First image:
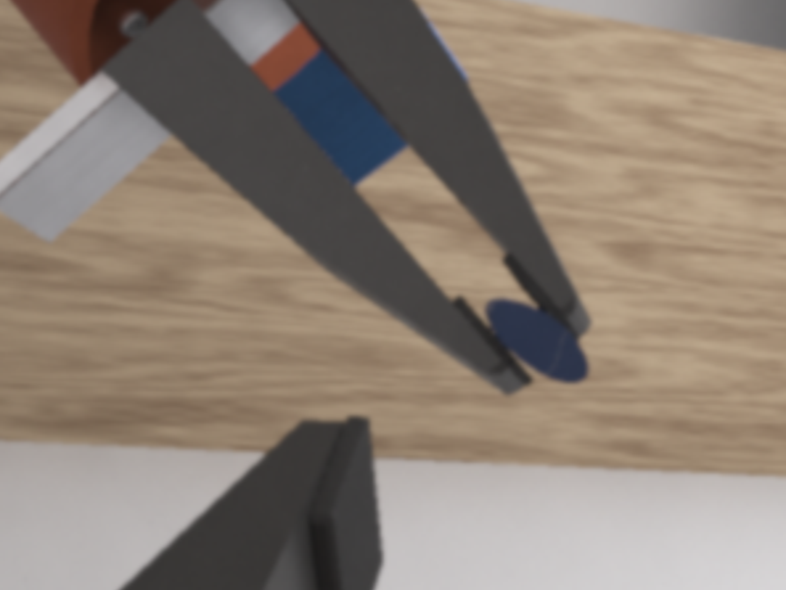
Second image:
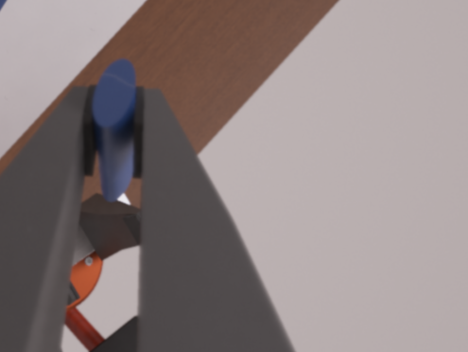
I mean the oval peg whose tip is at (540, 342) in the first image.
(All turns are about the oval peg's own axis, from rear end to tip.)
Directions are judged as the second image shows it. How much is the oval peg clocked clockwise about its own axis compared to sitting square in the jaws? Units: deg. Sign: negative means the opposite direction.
11.5

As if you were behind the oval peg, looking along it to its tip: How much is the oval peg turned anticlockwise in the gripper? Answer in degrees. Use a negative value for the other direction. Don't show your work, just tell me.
-11.5
